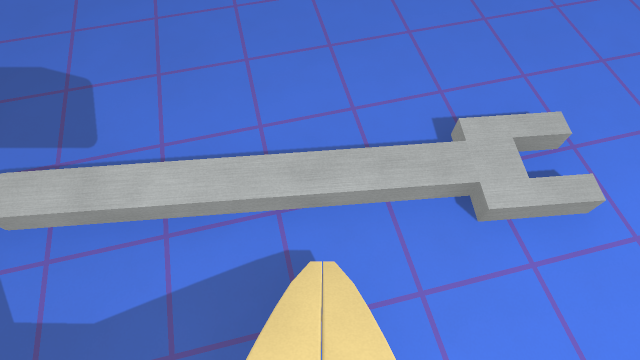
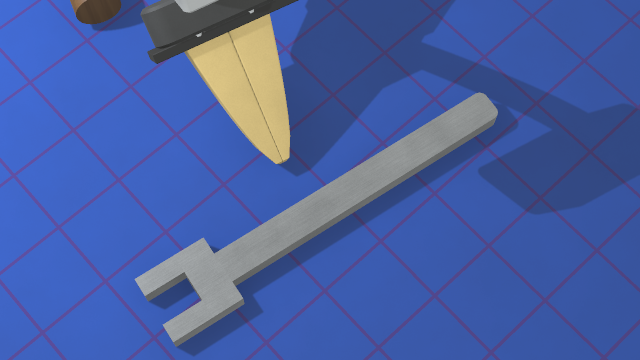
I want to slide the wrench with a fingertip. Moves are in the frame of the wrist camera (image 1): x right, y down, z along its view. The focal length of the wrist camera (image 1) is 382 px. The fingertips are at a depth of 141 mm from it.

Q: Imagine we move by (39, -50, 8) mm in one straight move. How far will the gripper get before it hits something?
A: All the way
